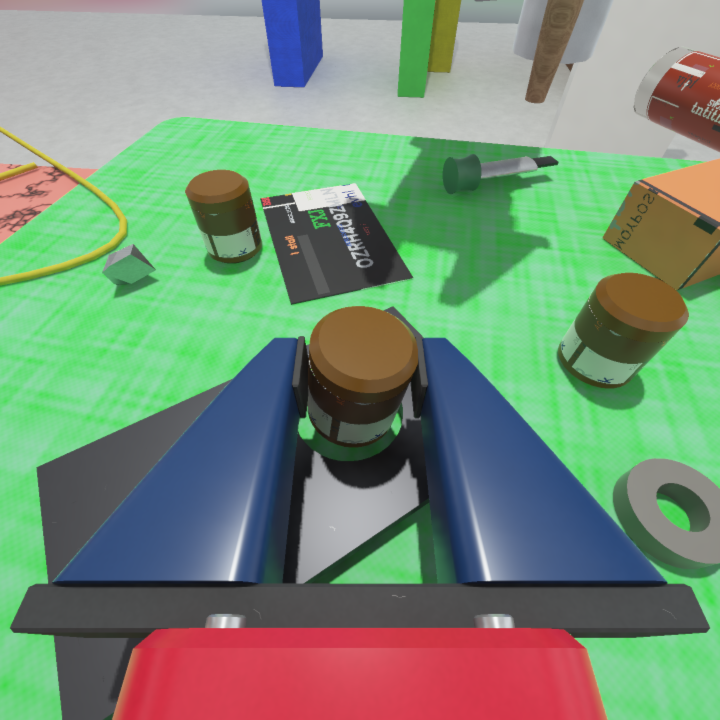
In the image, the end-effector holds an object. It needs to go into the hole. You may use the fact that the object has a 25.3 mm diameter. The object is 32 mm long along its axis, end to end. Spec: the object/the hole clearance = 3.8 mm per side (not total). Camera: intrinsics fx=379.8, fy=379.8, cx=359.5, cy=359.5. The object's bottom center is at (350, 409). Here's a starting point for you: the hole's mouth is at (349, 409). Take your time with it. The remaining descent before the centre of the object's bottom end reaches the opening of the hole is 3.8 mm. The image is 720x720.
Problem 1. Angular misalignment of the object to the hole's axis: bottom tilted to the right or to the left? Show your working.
Bottom at (350, 409)
30 mm back along its center line: (364, 346)
If it were straight, that would be at (348, 342)
The difference has a component of 16.5 px to the right
At about 4.35 px/mm, that's 16.5 / 4.35 = 3.8 mm
Its upper end leans asin(3.8 / 30) = 7° that way, so its bottom points to the left
So: left
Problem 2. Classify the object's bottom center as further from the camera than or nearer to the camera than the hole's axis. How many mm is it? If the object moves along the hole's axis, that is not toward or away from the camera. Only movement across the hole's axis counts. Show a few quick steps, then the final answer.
Bottom at (350, 409), hole at (349, 409)
Gap along the axis ≈ 3.8 mm
Pushed straight in, it lands at (350, 416)
Its miss has a component of 6.5 px nearer to the camera
Scale that way ≈ 2.89 px/mm
Offset = 6.5 / 2.89 = 2.2 mm
So: 2.2 mm nearer
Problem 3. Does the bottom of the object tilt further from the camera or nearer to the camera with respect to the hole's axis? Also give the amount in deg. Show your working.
Bottom at (350, 409)
30 mm back along its center line: (364, 346)
If it were straight, that would be at (348, 342)
The difference has a component of 3.3 px nearer to the camera
At about 3.32 px/mm, that's 3.3 / 3.32 = 1.0 mm
Its upper end leans asin(1.0 / 30) = 2° that way, so its bottom points further from the camera
So: 2° further
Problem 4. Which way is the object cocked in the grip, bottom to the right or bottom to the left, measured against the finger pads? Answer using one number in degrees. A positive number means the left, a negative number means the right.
+7
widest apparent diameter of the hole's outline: 108 px
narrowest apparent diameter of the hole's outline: 94 px
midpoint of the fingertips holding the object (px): (359, 354)
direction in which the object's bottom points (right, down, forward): [-0.13, 0.59, 0.80]
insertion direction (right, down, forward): [0.00, 0.62, 0.79]
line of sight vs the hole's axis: 31°
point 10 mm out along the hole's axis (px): (348, 391)
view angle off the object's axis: 30°
